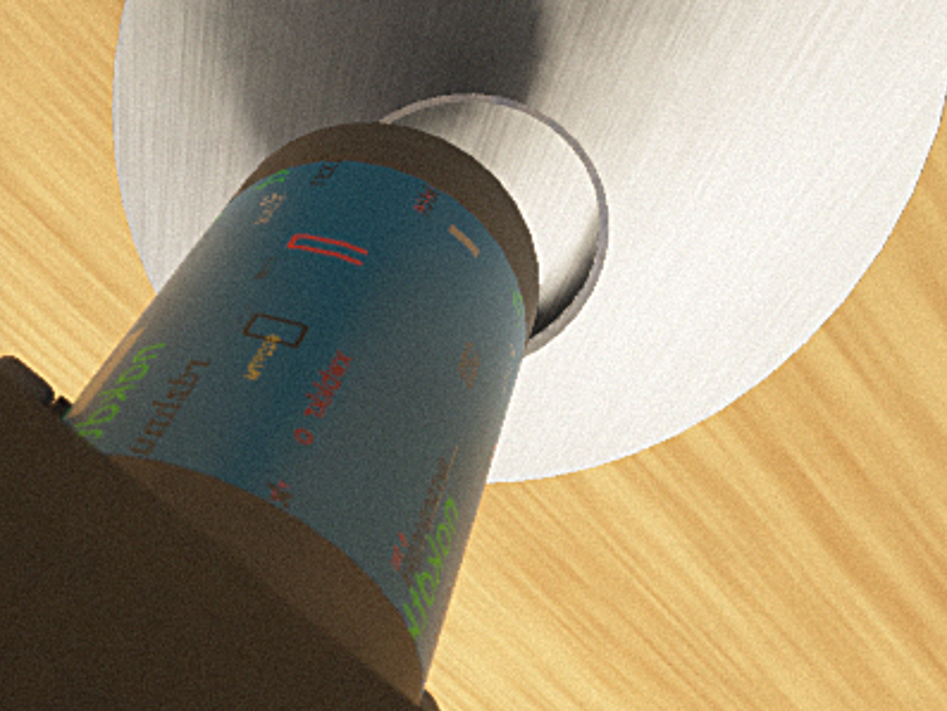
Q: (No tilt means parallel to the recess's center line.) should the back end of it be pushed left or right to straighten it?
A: right
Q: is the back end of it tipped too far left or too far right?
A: left
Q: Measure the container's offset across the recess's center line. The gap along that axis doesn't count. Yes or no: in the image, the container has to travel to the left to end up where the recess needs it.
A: No
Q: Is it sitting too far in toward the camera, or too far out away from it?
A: Too far in toward the camera
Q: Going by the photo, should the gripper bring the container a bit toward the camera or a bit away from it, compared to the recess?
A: A bit away from the camera, 10.2 mm.
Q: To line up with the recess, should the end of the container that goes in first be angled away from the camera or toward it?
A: away
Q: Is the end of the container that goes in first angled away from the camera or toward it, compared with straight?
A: toward
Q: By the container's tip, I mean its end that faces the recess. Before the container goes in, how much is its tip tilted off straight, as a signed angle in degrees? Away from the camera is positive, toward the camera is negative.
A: -4°
